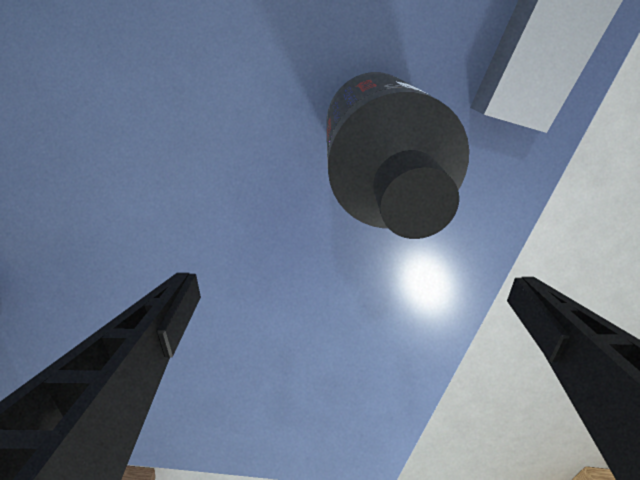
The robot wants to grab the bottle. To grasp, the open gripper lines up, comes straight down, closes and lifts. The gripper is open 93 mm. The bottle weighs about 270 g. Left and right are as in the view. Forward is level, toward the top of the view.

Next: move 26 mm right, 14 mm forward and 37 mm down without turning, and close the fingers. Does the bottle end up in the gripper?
Yes.

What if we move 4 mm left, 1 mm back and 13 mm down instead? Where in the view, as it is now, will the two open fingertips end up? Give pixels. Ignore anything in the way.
[198, 263] and [478, 266]
